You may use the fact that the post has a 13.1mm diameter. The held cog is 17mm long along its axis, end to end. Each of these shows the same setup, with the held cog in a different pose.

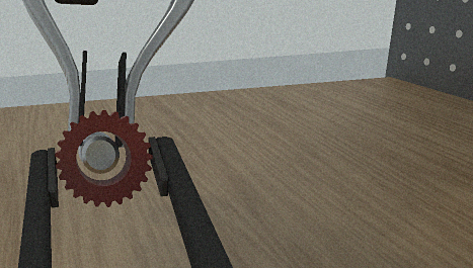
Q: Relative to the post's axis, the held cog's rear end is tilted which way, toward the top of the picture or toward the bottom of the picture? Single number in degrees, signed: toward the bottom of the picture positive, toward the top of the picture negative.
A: 0

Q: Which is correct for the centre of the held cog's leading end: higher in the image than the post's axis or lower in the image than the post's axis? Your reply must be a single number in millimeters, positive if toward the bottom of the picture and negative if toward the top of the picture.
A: 0

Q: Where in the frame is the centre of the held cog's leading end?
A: [101, 155]

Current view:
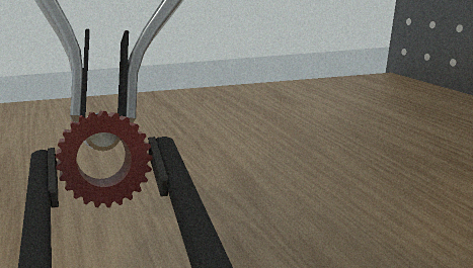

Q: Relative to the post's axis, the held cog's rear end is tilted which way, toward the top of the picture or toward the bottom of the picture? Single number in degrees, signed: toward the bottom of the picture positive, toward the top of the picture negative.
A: +3

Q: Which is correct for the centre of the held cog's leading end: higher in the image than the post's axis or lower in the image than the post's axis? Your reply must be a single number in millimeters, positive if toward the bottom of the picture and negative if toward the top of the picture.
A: +7

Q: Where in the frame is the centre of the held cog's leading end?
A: [100, 154]

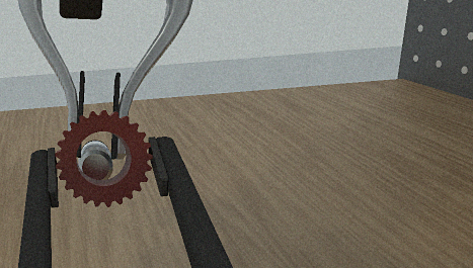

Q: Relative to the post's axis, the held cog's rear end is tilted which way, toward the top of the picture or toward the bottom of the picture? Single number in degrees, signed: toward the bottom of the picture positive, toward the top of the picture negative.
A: 0

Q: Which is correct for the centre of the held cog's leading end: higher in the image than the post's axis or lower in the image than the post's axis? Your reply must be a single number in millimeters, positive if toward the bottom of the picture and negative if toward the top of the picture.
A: -6

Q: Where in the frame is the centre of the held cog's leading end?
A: [101, 155]
